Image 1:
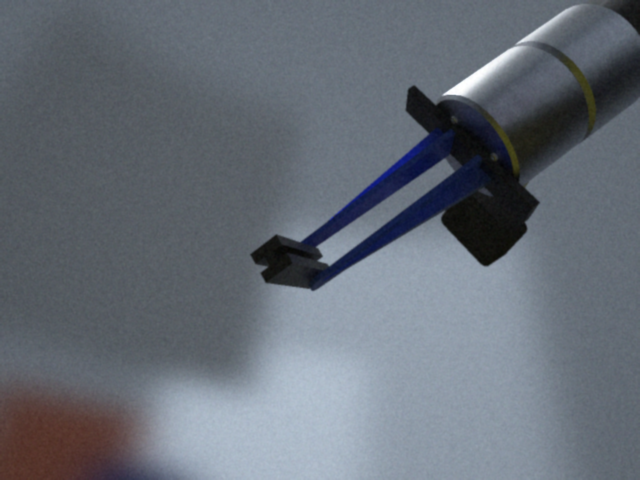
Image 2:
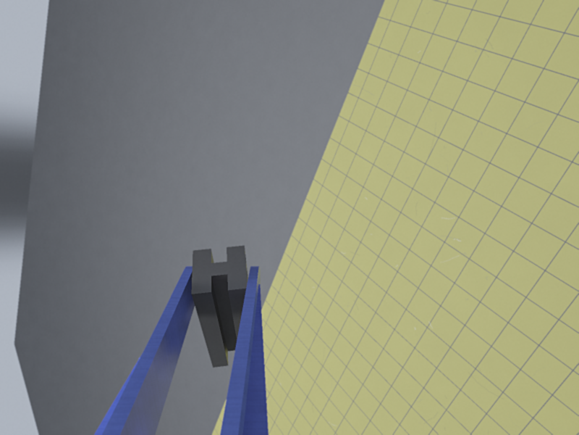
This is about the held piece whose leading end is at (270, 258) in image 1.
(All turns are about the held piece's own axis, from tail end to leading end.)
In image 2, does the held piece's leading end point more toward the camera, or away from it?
away
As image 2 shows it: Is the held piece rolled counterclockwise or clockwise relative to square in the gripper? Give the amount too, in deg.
8° counterclockwise
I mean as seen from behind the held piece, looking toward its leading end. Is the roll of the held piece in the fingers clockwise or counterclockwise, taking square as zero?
counterclockwise
